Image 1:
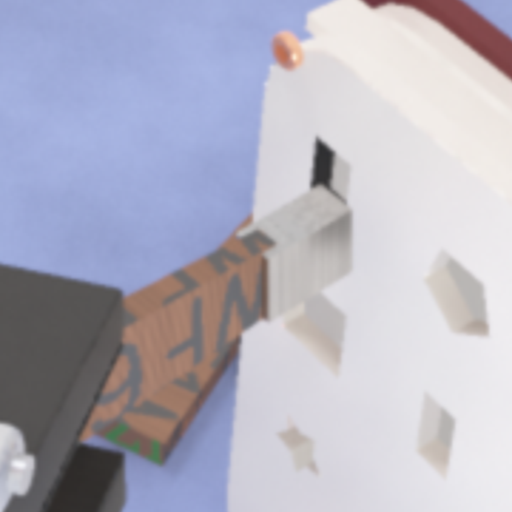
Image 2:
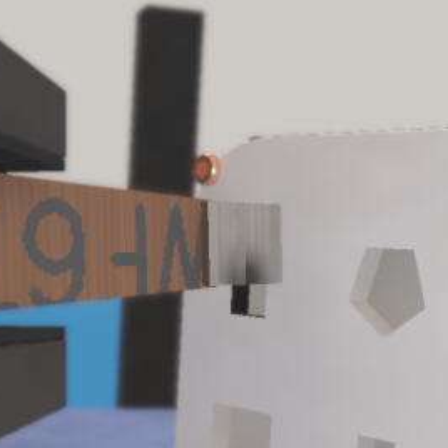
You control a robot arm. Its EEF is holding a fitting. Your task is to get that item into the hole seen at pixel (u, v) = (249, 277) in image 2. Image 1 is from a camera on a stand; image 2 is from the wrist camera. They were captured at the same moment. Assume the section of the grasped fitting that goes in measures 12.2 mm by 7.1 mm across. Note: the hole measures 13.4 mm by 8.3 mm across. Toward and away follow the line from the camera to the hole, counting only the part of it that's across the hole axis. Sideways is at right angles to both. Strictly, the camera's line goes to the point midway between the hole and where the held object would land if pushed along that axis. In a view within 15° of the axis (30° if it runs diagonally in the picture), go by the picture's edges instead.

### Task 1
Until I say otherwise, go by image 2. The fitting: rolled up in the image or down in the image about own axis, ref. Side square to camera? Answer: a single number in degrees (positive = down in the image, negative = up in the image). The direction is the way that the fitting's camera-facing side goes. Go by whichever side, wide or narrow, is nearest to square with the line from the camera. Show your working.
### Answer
Across its leading end, its midline runs from (264, 207) to (266, 281)
Square to the camera, that would run from (266, 207) to (265, 281)
So it's rolled about 2° up in the image
Final answer: -2
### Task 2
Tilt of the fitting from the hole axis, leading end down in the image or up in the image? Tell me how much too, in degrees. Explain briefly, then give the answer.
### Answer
Leading end at (265, 244)
30 mm back along its center line: (120, 243)
If it were straight, that would be at (117, 236)
The difference has a component of 7.5 px down in the image
At about 7.25 px/mm, that's 7.5 / 7.25 = 1.0 mm
Its tail end leans asin(1.0 / 30) = 2° that way, so its leading end points up in the image
Final answer: up, 2°
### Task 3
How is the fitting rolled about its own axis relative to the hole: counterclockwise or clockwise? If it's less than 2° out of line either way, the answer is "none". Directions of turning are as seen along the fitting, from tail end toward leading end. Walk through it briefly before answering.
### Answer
Across its leading end, its midline runs from (264, 207) to (266, 281)
Matched to the hole, that would run from (267, 207) to (264, 281)
So it's rolled about 4° counterclockwise
Final answer: counterclockwise
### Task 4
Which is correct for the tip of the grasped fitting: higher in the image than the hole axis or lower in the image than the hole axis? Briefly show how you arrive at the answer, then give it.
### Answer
Leading end at (265, 244), hole at (249, 277)
Gap along the axis ≈ 9.6 mm
Pushed straight in, it lands at (305, 247)
Its miss has a component of 32.5 px up in the image
Scale that way ≈ 5.96 px/mm
Offset = 32.5 / 5.96 = 5.5 mm
Final answer: higher
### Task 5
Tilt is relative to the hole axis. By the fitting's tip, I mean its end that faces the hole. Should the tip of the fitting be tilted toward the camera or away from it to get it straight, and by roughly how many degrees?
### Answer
Toward the camera, 2°
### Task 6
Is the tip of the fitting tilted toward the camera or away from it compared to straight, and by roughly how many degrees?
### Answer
Away from the camera, 2°
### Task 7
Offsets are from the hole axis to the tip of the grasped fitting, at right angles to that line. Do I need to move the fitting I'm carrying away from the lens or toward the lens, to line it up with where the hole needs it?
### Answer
I need to move it away from the lens.
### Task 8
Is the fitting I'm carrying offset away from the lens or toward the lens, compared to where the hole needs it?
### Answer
It's offset toward the lens.
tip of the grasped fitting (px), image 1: (337, 227)
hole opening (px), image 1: (329, 182)
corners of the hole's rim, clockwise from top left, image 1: (315, 134), (351, 165), (343, 230), (308, 199)
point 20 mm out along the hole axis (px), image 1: (227, 235)
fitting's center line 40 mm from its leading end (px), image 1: (120, 356)
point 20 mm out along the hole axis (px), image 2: (162, 274)
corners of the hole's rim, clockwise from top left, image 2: (234, 237), (269, 239), (264, 318), (230, 314)
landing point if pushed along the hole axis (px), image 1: (386, 201)
